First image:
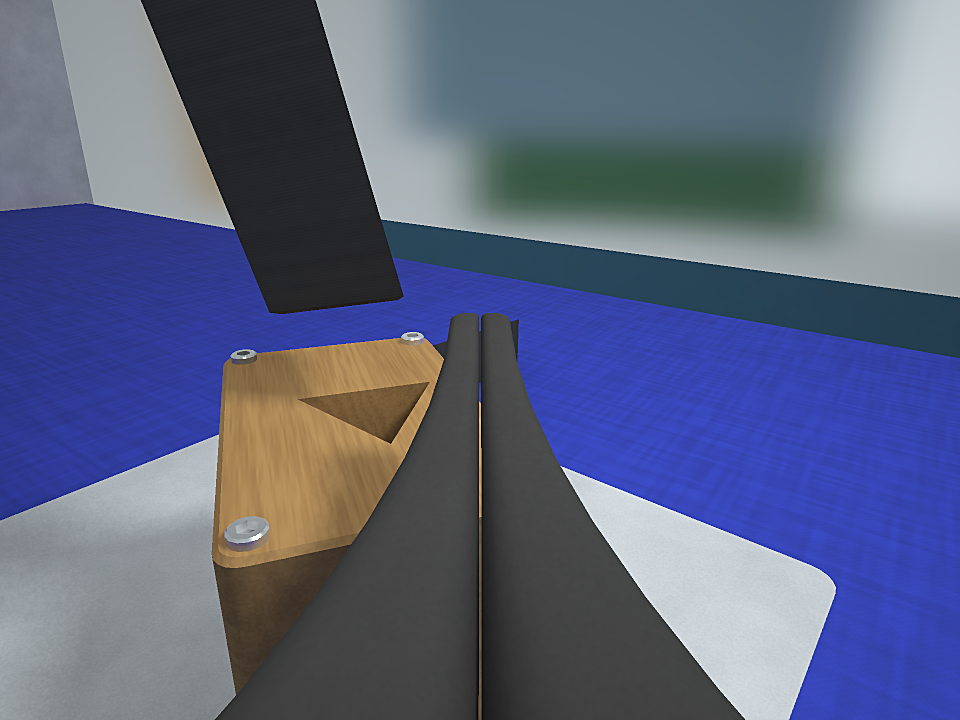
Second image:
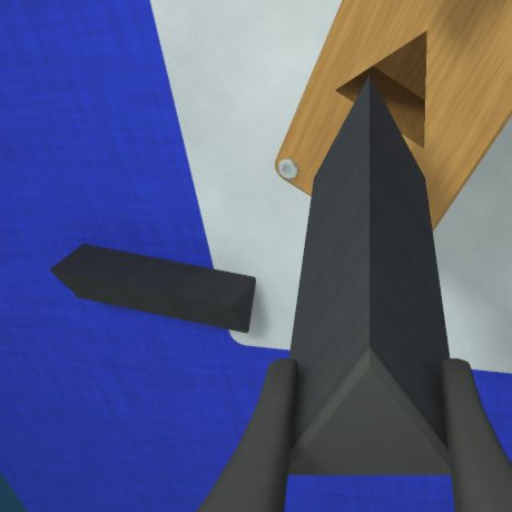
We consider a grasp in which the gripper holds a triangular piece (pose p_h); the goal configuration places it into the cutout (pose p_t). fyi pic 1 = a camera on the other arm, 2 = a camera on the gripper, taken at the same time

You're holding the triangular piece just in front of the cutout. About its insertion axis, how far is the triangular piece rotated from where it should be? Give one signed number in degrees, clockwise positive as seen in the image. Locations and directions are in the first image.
-27°

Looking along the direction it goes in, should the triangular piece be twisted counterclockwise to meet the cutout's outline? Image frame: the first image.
No.

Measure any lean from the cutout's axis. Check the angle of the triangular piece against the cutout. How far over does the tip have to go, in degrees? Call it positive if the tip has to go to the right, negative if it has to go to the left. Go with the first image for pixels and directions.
-14°

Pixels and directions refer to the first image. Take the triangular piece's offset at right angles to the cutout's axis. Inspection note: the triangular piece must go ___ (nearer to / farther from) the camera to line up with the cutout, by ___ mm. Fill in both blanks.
Nearer to, 6.7 mm

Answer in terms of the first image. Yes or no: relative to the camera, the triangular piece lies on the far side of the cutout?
Yes

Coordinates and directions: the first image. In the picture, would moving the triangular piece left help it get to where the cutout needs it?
No

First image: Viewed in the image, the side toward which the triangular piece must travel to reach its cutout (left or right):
Right

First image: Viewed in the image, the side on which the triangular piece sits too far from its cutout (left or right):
Left

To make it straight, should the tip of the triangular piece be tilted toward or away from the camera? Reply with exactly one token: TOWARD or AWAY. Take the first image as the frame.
TOWARD
